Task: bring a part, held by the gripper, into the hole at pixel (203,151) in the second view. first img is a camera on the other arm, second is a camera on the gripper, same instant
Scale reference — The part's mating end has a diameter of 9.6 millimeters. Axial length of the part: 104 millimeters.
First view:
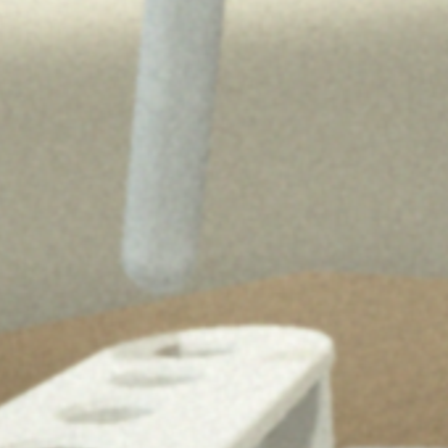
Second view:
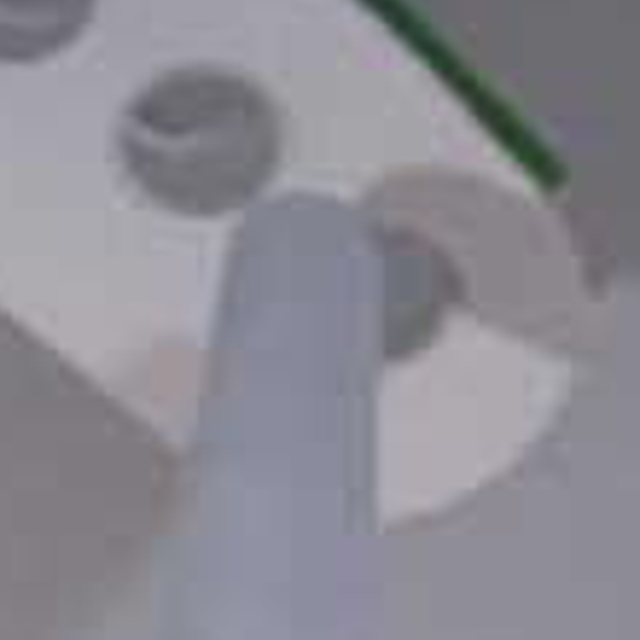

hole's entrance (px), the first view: (159,376)
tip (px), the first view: (156,291)
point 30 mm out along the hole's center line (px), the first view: (135,128)
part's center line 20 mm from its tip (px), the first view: (172,131)
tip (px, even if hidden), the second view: (306,234)
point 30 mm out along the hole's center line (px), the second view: (237,278)
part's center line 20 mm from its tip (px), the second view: (291,378)
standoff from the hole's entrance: 9.6 mm
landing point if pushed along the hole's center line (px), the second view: (290,196)
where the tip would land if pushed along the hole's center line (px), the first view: (163,365)
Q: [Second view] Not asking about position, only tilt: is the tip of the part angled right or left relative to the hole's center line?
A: right
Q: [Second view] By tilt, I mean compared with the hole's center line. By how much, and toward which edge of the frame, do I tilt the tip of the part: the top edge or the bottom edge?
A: 8° toward the bottom edge
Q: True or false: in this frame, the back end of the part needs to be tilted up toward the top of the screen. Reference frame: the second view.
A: True
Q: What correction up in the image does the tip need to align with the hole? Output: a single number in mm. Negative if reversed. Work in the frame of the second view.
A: +3.2
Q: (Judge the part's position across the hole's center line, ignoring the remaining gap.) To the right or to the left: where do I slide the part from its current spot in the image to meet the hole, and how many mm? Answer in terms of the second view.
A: To the left, 6.0 mm
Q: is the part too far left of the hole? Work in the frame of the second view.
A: no
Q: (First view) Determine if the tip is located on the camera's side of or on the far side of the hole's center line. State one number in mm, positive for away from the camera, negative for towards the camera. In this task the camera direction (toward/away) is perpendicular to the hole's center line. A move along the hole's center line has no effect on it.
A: +6.7
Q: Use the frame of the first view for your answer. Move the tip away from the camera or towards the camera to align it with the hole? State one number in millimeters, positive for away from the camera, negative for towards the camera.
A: -6.7
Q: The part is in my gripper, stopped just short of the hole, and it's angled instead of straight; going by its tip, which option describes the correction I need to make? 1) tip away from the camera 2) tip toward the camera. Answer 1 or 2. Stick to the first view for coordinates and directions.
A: 2
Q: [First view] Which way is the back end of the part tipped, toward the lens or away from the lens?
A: Toward the lens
